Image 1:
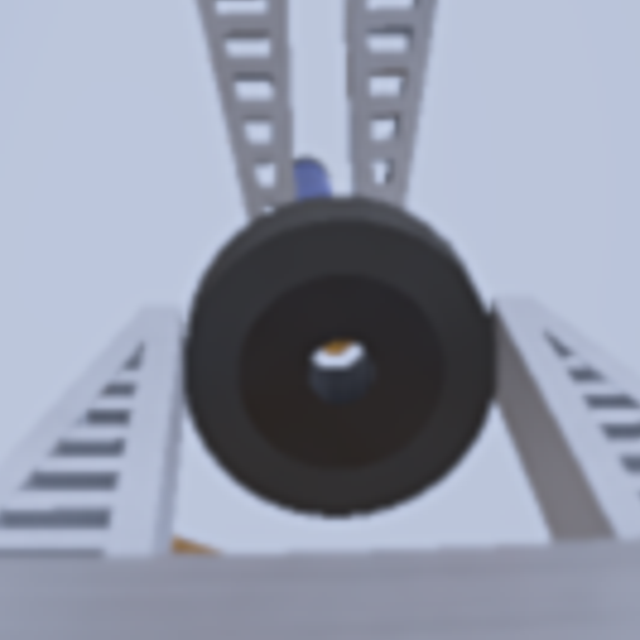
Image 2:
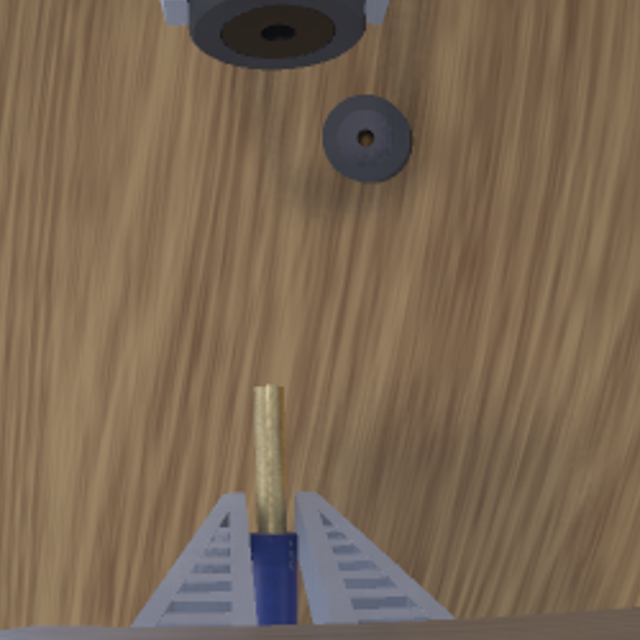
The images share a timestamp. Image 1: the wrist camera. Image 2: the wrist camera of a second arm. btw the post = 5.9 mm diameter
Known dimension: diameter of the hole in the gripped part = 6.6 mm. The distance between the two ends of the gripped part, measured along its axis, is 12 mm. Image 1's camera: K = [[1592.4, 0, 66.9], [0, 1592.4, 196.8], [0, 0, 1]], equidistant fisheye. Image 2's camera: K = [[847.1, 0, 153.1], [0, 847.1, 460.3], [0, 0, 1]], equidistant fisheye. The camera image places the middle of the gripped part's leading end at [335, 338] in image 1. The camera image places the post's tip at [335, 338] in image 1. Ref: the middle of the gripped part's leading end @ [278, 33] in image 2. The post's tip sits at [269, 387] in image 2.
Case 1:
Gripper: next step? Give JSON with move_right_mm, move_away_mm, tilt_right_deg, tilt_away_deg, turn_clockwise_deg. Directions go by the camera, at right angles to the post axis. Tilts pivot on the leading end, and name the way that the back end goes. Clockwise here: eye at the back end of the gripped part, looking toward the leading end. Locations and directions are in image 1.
{"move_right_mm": 0.1, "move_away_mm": 21.4, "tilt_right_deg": 0, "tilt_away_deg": 0, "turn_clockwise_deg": 0}
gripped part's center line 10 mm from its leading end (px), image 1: [340, 368]
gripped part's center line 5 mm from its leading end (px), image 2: [276, 10]
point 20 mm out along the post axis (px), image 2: [265, 285]
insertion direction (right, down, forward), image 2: [0.02, 1.00, 0.00]
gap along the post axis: 64.4 mm
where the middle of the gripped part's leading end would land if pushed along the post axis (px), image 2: [296, 375]
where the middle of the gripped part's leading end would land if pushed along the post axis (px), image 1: [310, 203]
